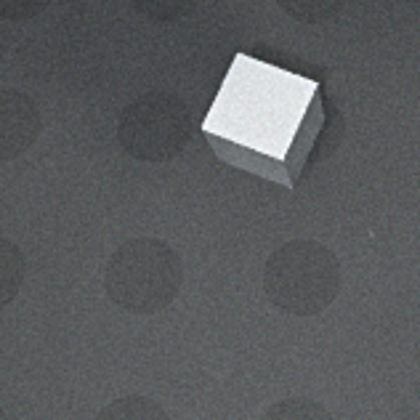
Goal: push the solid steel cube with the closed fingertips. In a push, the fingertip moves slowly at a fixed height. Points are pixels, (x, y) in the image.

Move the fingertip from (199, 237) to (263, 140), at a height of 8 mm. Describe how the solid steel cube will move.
It slides along with almost no turn.
